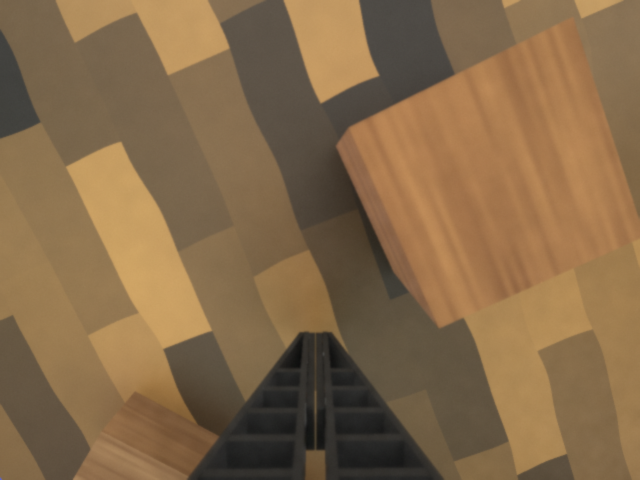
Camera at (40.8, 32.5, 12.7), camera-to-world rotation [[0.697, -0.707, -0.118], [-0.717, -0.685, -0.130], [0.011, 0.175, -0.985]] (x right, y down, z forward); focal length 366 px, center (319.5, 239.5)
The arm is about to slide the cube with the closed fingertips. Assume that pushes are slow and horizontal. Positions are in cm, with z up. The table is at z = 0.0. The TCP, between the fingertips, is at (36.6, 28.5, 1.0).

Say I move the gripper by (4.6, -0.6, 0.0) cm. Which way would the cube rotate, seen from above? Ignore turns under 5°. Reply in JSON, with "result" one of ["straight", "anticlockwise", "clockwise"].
{"result": "anticlockwise"}

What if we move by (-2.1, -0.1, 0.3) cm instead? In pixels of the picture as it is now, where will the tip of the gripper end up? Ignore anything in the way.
(275, 395)

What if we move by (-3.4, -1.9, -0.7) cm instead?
(288, 432)

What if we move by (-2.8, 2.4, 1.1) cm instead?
(198, 372)

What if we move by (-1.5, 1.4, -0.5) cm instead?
(258, 343)
